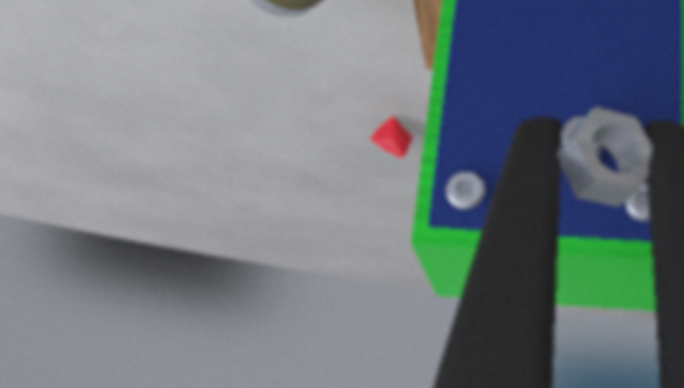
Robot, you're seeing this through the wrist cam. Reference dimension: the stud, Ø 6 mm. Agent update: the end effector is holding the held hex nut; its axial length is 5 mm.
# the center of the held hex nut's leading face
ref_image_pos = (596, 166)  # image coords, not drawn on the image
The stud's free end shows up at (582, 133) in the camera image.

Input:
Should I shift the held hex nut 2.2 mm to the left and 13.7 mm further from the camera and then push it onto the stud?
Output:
Not yet. Tilt the held hex nut's rear end 25° to the left and 8° nearer to the camera, pivoting on its leading end. Then make that move, and push it straight on.

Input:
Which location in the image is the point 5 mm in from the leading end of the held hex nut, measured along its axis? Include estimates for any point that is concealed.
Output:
(616, 148)

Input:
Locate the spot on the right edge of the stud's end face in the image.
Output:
(602, 135)

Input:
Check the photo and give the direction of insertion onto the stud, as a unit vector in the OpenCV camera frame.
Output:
[0.06, 0.39, 0.92]

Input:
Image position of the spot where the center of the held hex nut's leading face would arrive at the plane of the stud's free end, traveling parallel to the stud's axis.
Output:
(589, 223)
